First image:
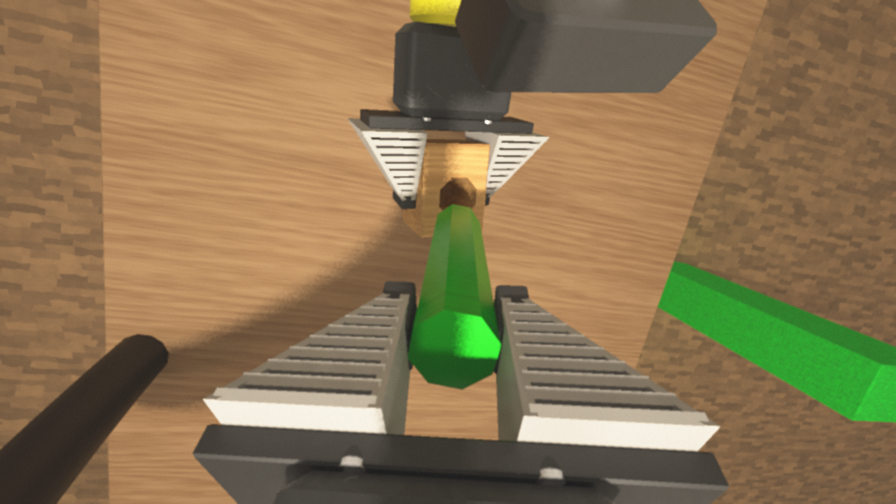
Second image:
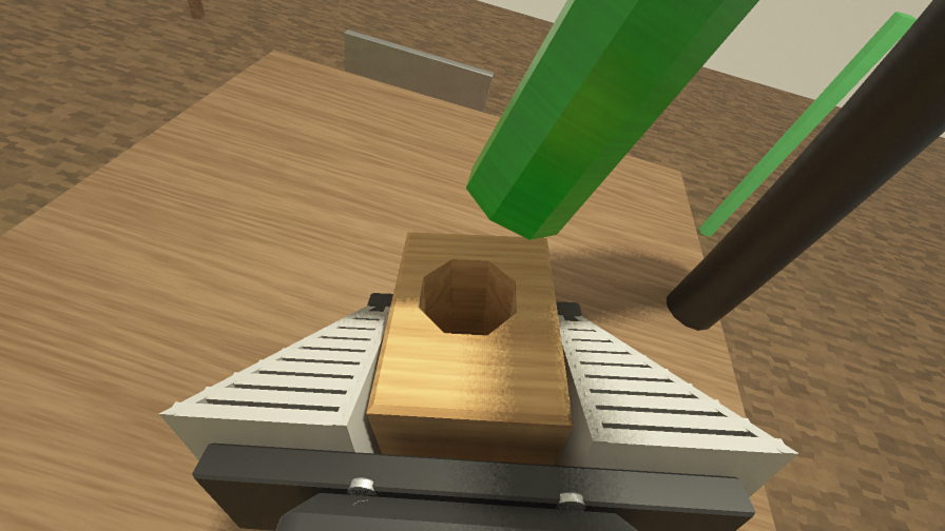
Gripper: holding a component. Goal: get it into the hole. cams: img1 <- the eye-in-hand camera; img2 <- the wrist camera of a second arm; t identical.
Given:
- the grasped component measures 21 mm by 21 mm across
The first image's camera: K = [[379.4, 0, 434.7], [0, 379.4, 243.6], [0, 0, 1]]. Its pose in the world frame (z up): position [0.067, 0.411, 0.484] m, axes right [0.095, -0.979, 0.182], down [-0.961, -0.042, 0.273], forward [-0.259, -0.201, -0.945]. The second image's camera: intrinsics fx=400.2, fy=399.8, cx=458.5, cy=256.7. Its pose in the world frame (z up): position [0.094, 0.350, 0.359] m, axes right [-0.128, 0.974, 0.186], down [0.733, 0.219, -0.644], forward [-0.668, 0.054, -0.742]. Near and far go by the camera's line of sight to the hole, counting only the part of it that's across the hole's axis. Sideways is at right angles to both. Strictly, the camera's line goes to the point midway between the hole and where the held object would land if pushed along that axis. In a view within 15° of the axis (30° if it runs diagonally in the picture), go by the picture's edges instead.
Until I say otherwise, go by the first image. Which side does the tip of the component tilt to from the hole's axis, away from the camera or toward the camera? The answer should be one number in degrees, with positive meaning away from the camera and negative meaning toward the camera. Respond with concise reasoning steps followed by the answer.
Tip at x=457, y=226
50 mm back along its center line: x=455, y=266
If it were straight, that would be at x=511, y=262
The difference has a component of 39.2 px toward the camera
At about 2.2 px/mm, that's 39.2 / 2.2 = 17.8 mm
Its rear end leans asin(17.8 / 50) = 21° that way, so its tip points away from the camera
Answer: 21
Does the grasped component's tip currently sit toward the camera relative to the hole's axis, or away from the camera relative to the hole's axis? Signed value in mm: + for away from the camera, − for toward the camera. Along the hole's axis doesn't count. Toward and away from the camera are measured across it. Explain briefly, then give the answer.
The first image: tip at x=457, y=226, hole at x=458, y=197
The second image: tip at x=513, y=200, hole at x=468, y=294
Let g be the gap along the axis, d the offset away from the first image's camera, and s the offset downward in the first image
s ≈ 13.0 mm
In the first image it looks 5.8 mm out along the axis: 0.46 g + 0.88 d - 0.06 s = 5.8
In the second image it looks 9.0 mm across the axis (right is positive): -0.86 d + 0.51 s = 9.0
Solving: g = 19.6 mm, d = -2.8 mm
Answer: -2.8
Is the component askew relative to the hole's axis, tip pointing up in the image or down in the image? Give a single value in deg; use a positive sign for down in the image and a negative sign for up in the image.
-13
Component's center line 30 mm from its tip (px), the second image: x=609, y=64
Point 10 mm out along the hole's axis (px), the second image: x=469, y=263
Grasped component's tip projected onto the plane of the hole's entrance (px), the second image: x=506, y=264
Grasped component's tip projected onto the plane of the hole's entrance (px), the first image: x=442, y=216
